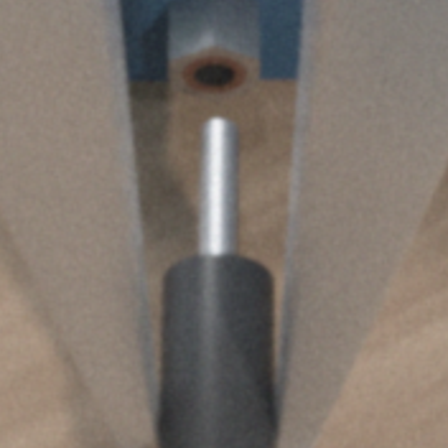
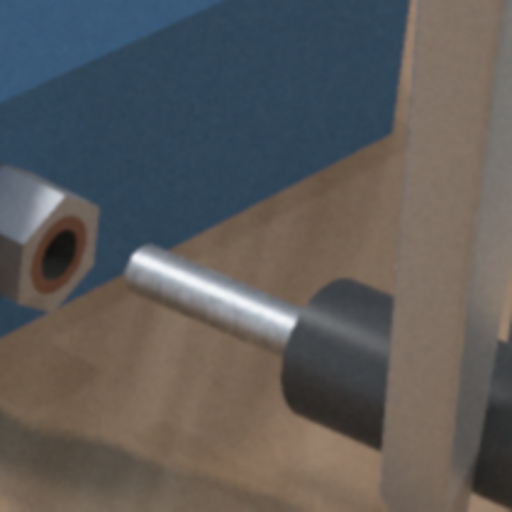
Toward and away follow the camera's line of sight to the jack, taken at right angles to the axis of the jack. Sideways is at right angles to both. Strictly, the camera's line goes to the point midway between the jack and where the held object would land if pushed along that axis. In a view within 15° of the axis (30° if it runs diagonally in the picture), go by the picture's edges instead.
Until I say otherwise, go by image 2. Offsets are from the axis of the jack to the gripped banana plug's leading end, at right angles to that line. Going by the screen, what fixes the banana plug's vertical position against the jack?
Bring it lower
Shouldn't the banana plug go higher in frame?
No
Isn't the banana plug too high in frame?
Yes
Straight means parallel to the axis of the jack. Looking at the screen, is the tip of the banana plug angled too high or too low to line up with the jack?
Too low
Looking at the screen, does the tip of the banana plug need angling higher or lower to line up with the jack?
Higher
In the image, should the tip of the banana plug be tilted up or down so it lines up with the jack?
up
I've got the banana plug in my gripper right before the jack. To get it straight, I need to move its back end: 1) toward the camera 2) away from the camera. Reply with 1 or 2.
2
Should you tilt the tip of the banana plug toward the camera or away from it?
toward
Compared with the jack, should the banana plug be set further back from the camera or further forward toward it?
Further back
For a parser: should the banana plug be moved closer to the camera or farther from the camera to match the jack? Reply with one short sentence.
It should be moved farther from the camera.
